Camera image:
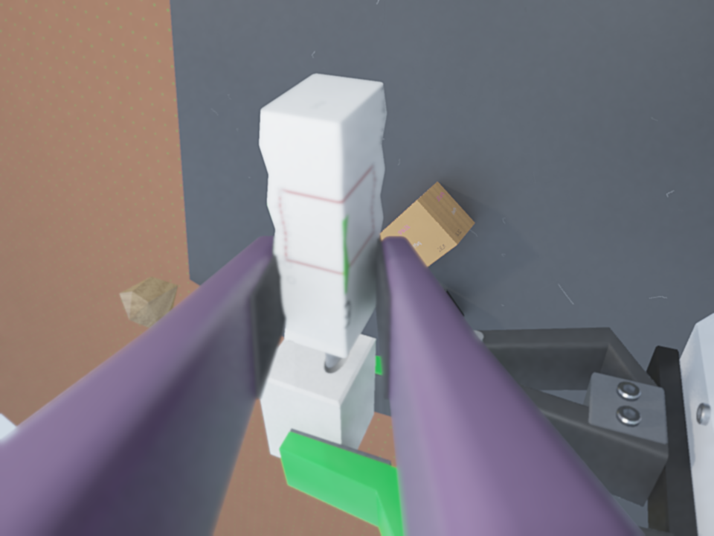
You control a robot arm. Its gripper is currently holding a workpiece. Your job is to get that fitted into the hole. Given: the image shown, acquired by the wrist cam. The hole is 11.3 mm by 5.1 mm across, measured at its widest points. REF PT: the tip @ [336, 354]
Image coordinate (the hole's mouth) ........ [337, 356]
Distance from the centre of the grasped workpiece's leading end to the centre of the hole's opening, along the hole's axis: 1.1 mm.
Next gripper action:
It's lined up and straight, so guide it straight in.
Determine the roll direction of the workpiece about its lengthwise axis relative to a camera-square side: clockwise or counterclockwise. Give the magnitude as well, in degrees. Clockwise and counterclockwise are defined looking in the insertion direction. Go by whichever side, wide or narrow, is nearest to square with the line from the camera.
Clockwise, 26 degrees
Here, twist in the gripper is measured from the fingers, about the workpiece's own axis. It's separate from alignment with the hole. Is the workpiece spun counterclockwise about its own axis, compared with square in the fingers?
No
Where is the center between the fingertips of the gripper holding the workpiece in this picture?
[333, 272]
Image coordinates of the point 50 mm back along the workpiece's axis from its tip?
[328, 175]
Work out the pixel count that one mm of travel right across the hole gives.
4.0
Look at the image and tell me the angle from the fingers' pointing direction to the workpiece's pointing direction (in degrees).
69 degrees
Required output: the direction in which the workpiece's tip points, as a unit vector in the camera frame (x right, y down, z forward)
[0.00, 0.79, 0.62]
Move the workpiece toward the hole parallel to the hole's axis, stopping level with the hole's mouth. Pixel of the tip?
[336, 357]
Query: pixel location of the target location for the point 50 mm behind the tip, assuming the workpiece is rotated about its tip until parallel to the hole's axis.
[329, 175]
